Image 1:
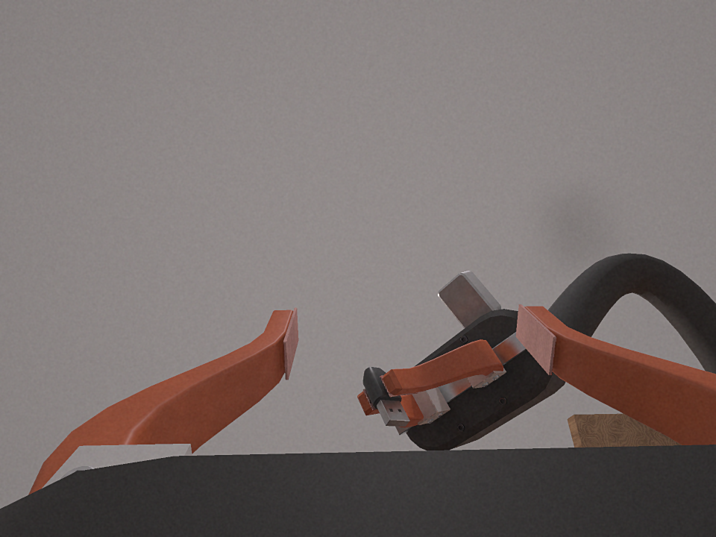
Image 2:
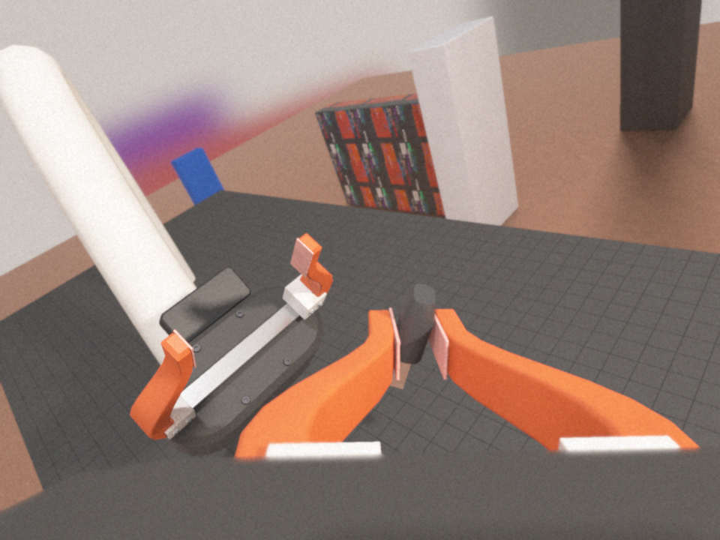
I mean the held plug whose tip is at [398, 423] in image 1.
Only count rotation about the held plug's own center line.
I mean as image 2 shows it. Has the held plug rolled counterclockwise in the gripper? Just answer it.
no
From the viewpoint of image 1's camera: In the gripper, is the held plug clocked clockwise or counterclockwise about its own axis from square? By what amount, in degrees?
counterclockwise, 10.6 degrees
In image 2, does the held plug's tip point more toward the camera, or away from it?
away
